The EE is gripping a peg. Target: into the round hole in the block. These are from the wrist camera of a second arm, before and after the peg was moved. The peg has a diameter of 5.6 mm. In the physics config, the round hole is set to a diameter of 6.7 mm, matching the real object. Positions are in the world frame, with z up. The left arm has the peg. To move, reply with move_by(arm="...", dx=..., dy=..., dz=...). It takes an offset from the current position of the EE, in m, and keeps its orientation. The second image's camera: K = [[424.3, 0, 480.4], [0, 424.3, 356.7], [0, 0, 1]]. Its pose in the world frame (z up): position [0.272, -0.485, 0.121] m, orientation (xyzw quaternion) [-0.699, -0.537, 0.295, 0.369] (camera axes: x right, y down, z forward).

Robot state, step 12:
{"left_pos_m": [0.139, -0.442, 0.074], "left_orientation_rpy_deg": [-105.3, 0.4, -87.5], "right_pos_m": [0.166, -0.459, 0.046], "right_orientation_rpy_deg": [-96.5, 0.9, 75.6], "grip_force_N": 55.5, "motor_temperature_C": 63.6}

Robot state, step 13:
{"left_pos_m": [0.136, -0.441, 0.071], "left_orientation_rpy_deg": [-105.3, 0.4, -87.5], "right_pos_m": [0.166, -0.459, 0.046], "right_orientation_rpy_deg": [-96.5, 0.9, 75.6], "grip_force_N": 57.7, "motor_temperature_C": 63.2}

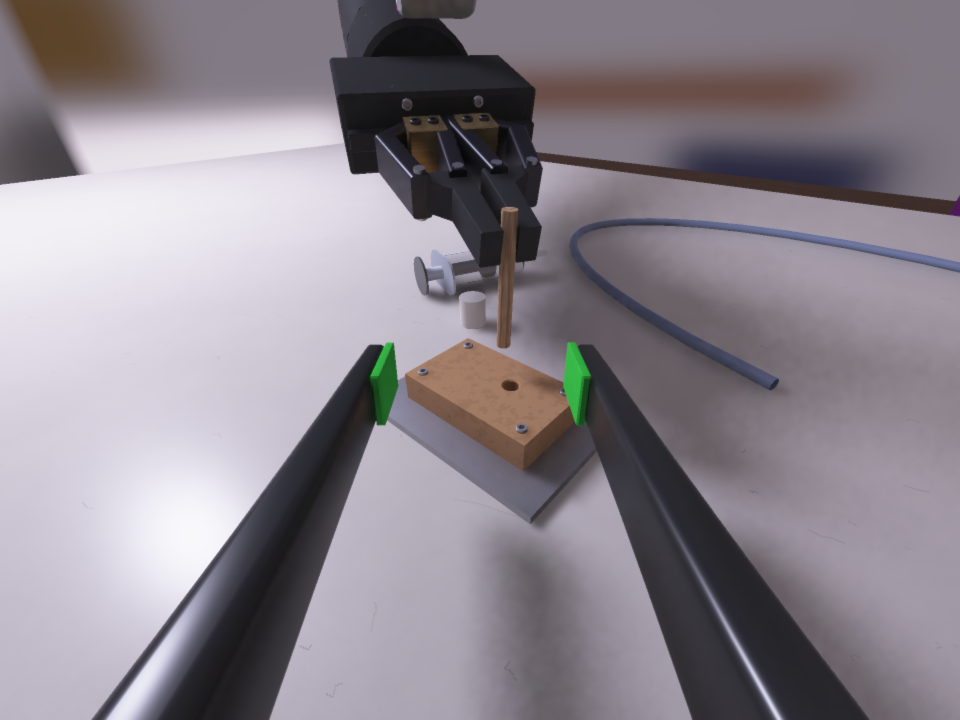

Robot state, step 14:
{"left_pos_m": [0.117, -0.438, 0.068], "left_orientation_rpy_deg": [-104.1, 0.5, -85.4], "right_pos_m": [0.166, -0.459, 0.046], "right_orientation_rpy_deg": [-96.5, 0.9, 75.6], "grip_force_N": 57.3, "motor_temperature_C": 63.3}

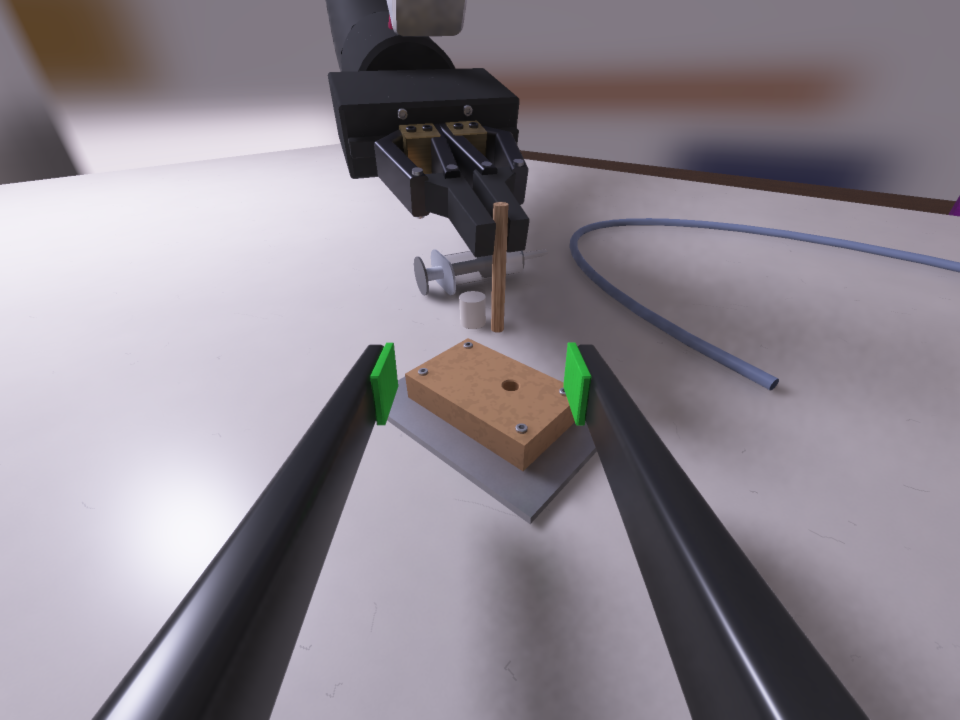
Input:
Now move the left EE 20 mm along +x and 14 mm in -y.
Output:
move_by(arm="left", dx=0.020, dy=-0.014, dz=0.000)
